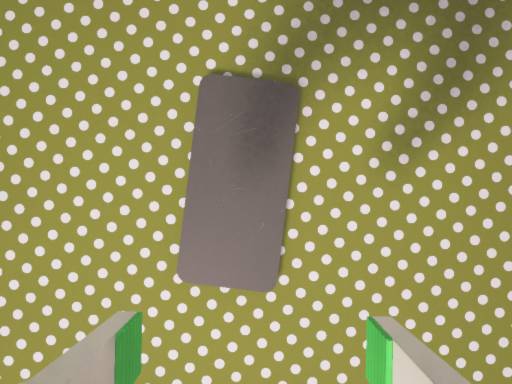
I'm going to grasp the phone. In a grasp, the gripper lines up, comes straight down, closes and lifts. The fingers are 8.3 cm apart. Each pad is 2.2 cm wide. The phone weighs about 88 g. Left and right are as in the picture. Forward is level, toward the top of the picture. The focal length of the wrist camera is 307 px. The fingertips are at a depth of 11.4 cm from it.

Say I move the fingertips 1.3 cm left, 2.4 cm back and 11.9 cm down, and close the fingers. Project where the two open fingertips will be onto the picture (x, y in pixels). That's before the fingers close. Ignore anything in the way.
(183, 297) and (292, 300)

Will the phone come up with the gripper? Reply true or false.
false

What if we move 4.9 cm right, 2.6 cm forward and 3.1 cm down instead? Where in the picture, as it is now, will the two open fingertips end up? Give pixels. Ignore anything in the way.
(270, 255) and (446, 259)

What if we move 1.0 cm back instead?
(142, 368) and (365, 372)

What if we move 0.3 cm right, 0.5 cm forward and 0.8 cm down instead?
(156, 320) and (366, 325)
